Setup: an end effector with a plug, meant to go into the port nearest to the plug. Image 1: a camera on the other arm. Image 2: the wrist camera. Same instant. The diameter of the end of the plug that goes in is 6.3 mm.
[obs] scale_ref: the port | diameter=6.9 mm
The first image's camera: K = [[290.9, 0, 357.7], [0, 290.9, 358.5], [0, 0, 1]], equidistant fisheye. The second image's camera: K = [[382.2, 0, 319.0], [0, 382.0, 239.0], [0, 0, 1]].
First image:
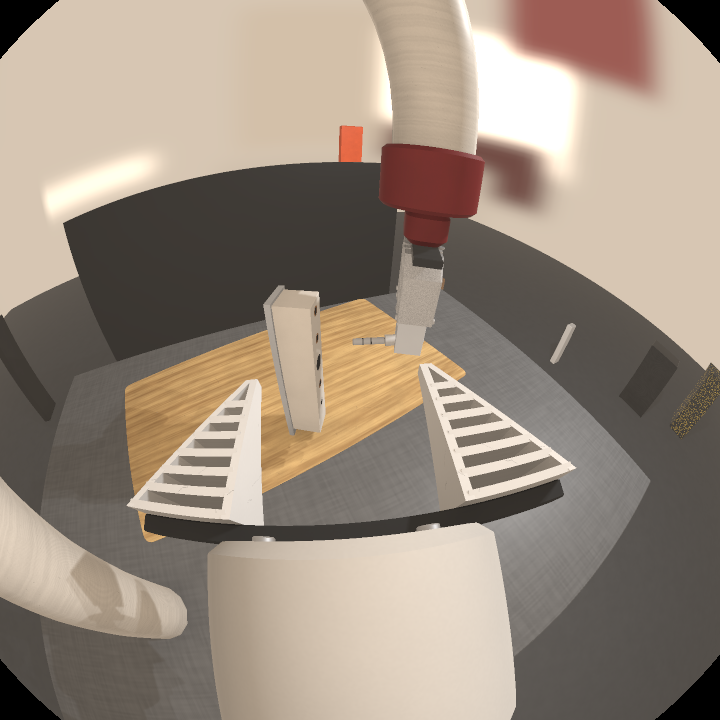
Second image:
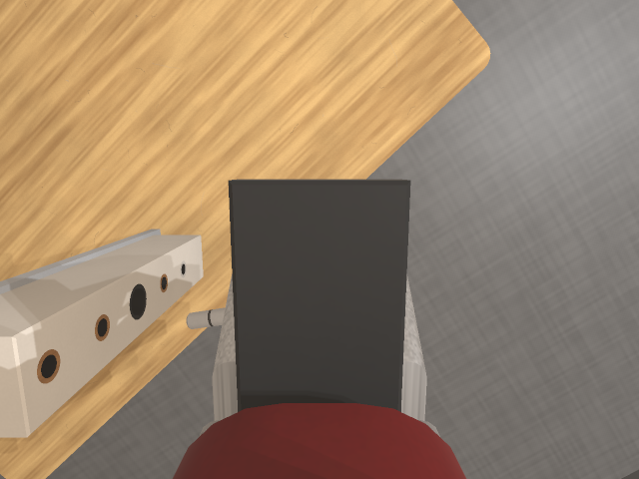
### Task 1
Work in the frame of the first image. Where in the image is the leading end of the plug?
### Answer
(352, 341)
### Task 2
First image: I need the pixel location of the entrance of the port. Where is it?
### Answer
(317, 338)
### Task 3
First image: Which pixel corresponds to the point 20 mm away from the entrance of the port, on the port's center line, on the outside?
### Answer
(338, 340)
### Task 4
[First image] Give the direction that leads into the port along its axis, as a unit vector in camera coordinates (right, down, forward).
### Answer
[-0.99, -0.11, 0.08]
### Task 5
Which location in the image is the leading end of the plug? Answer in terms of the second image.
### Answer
(188, 321)
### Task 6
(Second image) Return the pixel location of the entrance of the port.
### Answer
(102, 327)
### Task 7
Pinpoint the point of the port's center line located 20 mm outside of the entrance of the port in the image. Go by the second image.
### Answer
(154, 327)
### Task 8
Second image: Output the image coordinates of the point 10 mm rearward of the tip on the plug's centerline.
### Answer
(213, 317)
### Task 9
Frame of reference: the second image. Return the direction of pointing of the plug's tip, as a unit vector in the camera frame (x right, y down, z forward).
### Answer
[-0.98, 0.16, 0.10]
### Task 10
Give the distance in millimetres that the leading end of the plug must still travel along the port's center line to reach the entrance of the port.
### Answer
32.8 mm
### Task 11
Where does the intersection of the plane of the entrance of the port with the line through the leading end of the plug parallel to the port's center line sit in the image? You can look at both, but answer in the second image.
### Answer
(103, 321)
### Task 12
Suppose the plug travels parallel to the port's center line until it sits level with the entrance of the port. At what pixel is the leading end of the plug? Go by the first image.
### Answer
(317, 338)
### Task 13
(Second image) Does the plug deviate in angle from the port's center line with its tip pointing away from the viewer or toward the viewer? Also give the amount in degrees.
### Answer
7° away
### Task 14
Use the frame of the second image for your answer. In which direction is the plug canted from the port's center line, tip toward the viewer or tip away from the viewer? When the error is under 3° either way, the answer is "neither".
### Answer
away
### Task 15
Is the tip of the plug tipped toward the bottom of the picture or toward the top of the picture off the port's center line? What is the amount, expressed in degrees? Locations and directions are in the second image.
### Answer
8° down
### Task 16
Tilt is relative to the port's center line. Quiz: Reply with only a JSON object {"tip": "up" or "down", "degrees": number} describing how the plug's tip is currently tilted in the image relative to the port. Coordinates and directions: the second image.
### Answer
{"tip": "down", "degrees": 8}
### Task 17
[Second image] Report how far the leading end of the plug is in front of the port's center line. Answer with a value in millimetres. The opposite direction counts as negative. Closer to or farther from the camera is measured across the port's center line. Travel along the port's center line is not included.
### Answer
-0.5
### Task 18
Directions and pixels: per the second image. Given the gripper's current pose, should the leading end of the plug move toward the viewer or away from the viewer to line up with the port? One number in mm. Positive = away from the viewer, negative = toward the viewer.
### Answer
-0.5
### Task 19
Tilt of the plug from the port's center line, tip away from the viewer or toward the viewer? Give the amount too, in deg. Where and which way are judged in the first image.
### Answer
6° toward
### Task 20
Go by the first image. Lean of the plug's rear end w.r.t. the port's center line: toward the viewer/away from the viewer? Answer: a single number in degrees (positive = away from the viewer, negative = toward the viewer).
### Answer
6
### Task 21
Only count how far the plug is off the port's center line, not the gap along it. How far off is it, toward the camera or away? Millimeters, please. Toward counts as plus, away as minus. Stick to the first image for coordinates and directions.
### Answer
-2.4 mm
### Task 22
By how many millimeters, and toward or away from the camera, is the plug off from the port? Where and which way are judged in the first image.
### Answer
2.4 mm away from the camera.
